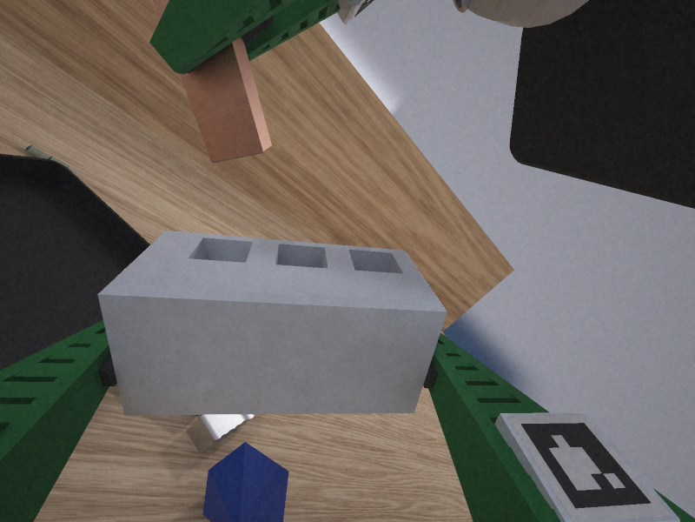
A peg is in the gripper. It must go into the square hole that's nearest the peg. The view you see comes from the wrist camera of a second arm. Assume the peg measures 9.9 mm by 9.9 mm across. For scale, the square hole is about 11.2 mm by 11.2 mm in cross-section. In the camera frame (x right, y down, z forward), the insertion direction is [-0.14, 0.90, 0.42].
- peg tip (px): [244, 154]
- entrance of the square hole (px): [223, 249]
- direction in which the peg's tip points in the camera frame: [0.18, 0.88, 0.44]
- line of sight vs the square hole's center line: 65.5°
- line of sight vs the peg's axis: 85.4°
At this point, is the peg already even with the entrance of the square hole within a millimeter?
no
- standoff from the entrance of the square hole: 20.6 mm
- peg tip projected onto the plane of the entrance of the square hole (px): [243, 249]
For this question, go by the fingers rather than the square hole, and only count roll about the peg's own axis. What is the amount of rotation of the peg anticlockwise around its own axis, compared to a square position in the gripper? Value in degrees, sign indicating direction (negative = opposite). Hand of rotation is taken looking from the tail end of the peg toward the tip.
-4.0
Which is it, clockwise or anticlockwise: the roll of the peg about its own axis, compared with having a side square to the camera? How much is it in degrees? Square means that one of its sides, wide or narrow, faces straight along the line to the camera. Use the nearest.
15.3° clockwise
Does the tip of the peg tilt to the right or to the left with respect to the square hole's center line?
right
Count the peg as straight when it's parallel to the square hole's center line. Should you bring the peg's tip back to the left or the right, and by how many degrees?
The left, 17.8°
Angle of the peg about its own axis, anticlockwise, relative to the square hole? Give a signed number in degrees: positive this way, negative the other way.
-4.2
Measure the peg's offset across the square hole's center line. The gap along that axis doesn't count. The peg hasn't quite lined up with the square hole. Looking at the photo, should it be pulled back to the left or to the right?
It should be pulled back to the left.
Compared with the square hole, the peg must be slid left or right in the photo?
Left
